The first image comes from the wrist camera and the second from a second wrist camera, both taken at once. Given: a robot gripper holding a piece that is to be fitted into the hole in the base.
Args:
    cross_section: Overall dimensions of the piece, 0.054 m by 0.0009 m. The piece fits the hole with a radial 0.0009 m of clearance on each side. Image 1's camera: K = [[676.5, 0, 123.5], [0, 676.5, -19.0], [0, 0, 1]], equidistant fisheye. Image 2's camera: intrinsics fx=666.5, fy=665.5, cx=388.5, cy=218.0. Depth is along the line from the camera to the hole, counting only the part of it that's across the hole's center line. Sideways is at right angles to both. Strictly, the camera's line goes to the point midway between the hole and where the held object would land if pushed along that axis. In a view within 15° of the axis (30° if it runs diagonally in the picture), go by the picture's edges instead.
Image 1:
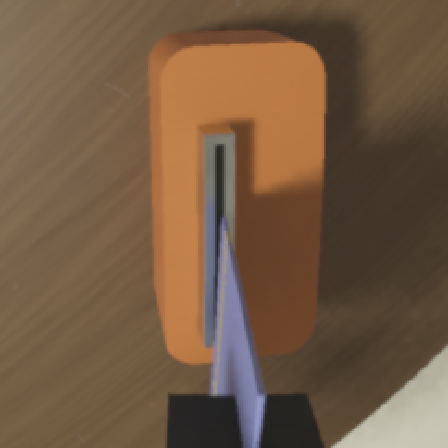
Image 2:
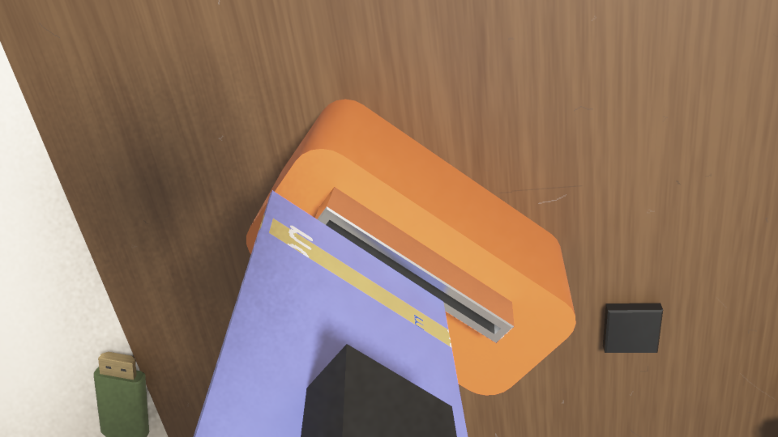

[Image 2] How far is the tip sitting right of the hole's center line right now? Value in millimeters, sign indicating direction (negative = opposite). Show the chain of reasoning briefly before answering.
Tip at [360, 249], hole at [415, 279]
Gap along the axis ≈ 3.3 mm
Pushed straight in, it lands at [362, 242]
Its miss has a component of 58.3 px left
Scale that way ≈ 3.81 px/mm
Offset = 58.3 / 3.81 = 15.3 mm
So: -15.3

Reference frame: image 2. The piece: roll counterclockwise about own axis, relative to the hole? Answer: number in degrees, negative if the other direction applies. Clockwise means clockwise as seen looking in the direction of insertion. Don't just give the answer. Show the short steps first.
Across its tip, its midline runs from [276, 194] to [438, 299]
Matched to the hole, that would run from [273, 198] to [441, 296]
So it's rolled about 3° clockwise
So: -3

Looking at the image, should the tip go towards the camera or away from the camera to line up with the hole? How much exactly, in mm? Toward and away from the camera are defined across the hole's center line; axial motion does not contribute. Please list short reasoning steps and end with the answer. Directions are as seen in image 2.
Image 2: tip at [360, 249], hole at [415, 279]
Image 1: tip at [218, 312], hole at [219, 248]
Let g be the gap along the axis, d the offset away from image 2's camera, and s the offset to the right in image 2
s ≈ -15.3 mm
In image 2 it looks -5.7 mm out along the axis: 0.58 g + 0.81 d + 0.06 s = -5.7
In image 1 it looks -7.3 mm across the axis (right is positive): 1.0 d - 0.05 s = -7.3
Solving: g = 3.0 mm, d = -8.1 mm
So: away, 8.1 mm

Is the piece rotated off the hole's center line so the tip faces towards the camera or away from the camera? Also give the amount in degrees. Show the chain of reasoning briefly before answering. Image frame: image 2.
If it were straight, the piece would be seen about 34° from end-on
It's seen about 29° from end-on
Its back end leans 34 - 29 = 5° towards the camera, so its tip points away from the camera
So: away, 5 degrees
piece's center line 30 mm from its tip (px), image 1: [224, 368]
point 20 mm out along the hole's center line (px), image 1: [235, 282]
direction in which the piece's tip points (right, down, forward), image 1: [0.08, 0.06, 0.99]
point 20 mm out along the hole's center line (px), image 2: [409, 327]
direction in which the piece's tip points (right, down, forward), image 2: [-0.03, -0.45, 0.89]
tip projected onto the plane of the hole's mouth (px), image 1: [215, 307]
